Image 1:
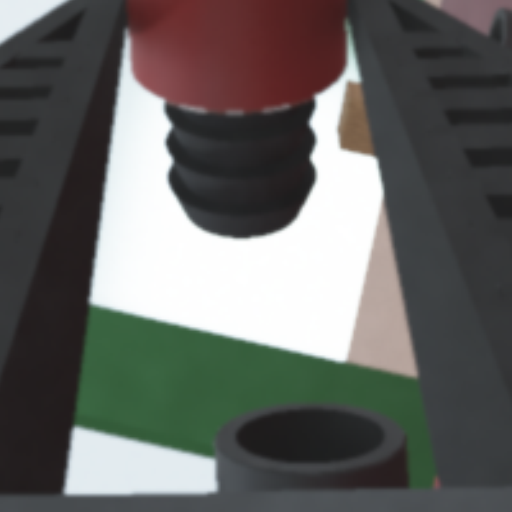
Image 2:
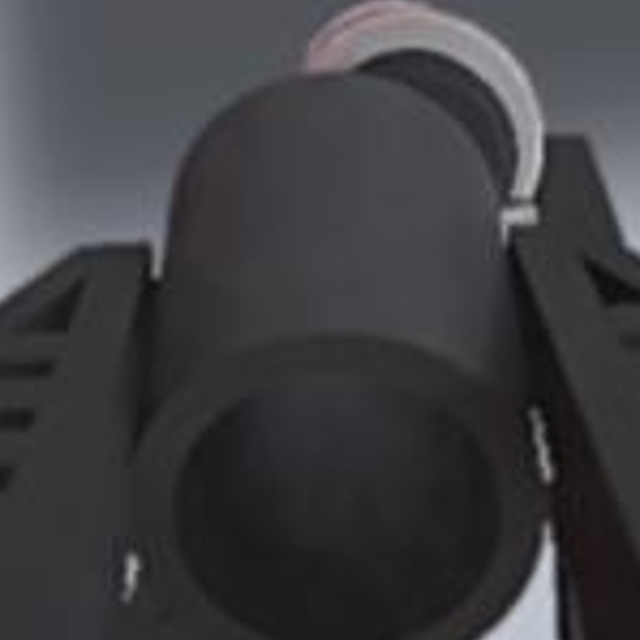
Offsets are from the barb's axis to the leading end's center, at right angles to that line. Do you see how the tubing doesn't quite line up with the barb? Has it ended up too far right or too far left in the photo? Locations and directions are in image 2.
It's ended up too far left.
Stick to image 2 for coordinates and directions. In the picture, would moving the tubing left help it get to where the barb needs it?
No
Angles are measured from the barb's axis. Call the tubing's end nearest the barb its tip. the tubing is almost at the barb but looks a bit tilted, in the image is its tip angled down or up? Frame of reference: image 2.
its tip is angled up.
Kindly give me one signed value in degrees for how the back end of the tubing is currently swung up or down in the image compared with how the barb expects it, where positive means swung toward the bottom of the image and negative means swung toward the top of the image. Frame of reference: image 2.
+21°
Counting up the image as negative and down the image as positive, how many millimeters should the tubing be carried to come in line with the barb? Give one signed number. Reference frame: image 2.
-1.5 mm
